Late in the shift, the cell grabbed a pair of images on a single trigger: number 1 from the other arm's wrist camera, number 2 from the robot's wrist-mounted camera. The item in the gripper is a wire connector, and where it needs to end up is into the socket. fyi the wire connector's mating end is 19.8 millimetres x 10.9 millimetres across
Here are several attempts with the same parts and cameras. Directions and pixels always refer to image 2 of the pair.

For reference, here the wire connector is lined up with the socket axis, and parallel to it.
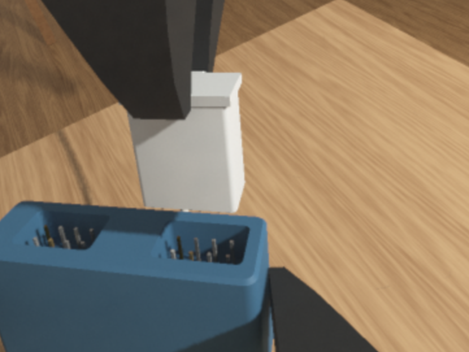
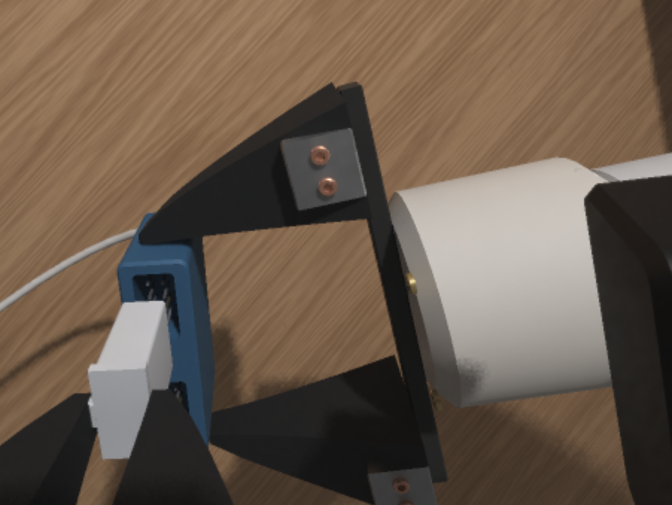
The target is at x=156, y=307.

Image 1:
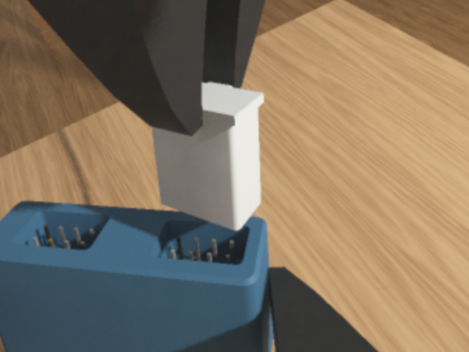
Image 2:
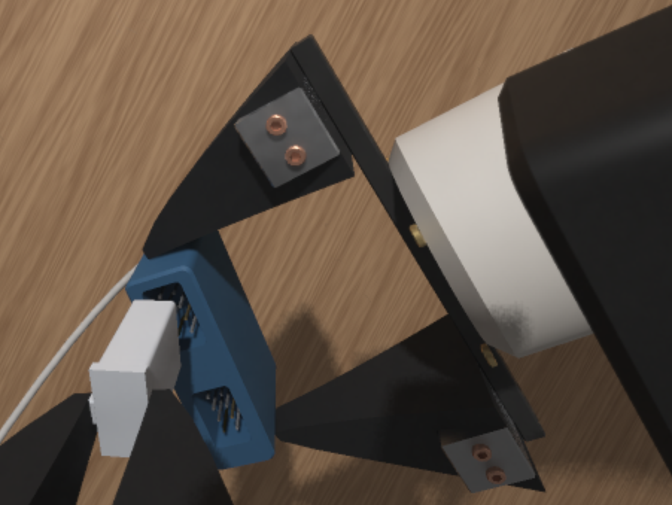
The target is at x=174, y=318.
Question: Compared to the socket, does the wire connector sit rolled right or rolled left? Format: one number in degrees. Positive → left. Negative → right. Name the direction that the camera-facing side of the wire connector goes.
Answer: -18.7
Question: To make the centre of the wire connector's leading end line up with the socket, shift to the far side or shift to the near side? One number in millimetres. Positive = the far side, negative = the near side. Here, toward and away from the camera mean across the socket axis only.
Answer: 1
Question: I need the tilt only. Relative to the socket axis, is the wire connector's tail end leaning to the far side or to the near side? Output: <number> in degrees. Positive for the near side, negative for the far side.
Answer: 0.1
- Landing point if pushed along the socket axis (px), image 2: x=165, y=311

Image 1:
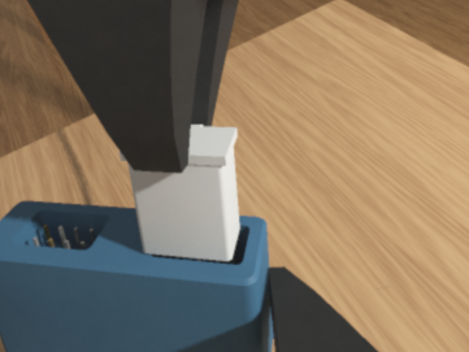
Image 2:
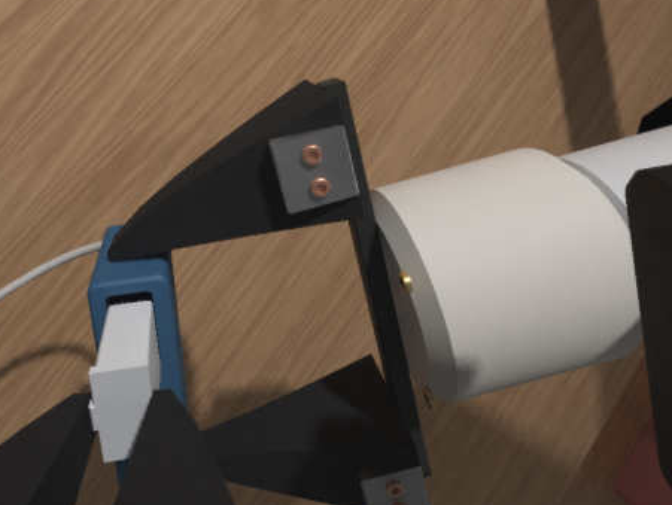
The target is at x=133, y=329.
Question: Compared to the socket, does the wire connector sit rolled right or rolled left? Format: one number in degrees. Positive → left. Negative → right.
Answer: 0.0
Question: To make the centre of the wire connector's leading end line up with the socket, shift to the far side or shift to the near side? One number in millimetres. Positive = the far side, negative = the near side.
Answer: -2
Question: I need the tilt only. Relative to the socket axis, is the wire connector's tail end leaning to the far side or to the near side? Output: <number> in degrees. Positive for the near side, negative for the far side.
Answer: 0.2
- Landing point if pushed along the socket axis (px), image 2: x=134, y=336

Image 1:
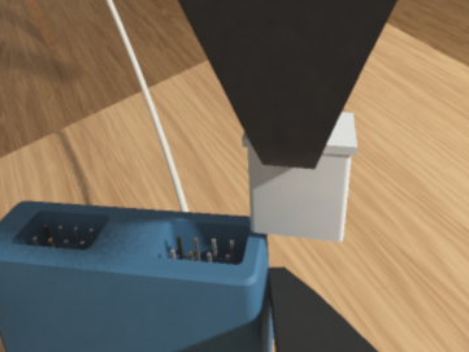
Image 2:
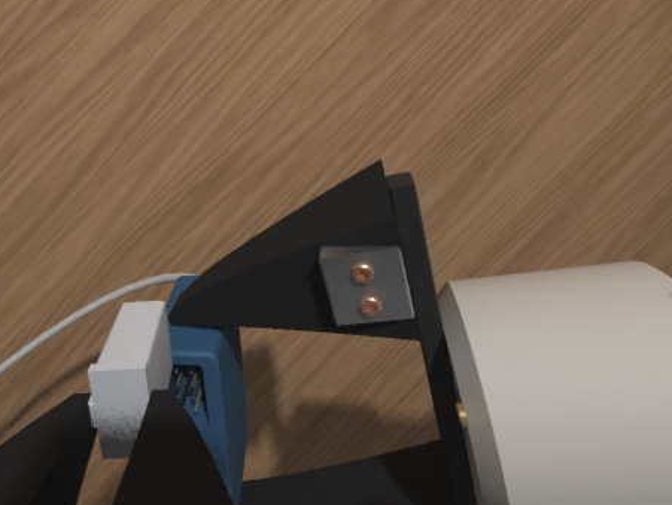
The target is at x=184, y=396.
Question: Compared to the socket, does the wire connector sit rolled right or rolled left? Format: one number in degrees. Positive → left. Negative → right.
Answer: 0.0
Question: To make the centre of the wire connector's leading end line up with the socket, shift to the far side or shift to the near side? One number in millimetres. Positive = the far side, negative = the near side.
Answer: 17
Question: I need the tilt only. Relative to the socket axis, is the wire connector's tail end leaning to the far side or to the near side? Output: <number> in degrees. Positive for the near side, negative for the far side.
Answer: 5.0
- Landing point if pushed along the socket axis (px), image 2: x=150, y=330

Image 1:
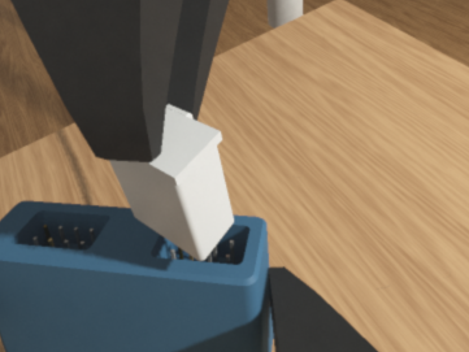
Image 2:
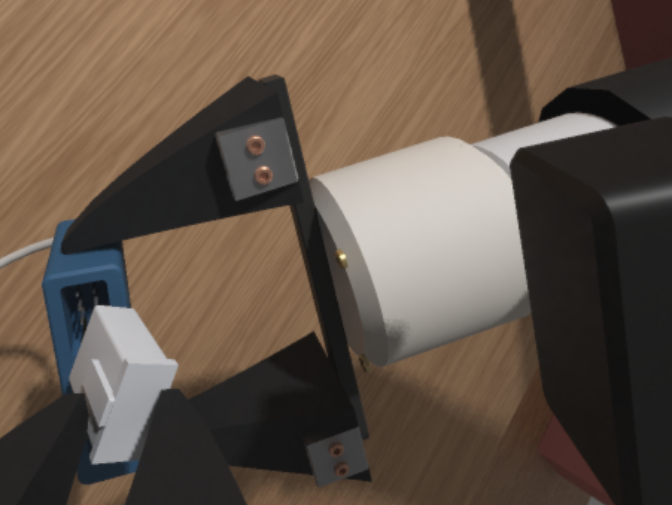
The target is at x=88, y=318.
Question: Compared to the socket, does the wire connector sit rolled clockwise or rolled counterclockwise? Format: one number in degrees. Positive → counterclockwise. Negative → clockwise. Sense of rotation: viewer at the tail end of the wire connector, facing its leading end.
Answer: -27.2
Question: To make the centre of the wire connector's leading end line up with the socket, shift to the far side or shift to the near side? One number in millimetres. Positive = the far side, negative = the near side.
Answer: -2
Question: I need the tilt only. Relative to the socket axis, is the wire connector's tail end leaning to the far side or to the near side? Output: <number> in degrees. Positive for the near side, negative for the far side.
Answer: 1.9
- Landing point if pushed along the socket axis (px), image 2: x=102, y=322
